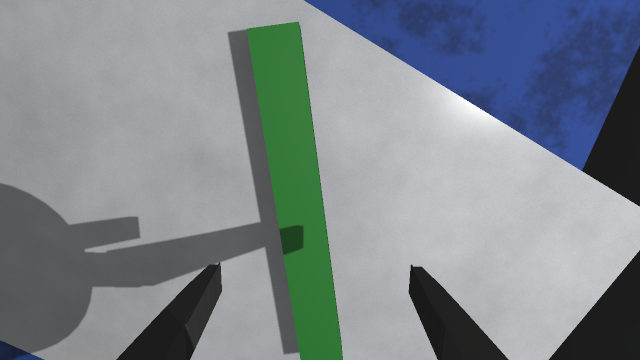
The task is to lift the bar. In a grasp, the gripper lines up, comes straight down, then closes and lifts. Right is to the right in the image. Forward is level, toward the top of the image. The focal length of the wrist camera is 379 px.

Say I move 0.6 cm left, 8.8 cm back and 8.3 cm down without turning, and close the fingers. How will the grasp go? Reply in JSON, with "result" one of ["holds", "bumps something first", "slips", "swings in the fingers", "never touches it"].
{"result": "holds"}

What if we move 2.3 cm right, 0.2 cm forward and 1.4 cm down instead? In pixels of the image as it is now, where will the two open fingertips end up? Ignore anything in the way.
[285, 256] and [457, 257]

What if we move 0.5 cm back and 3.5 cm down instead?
[240, 250] and [392, 251]
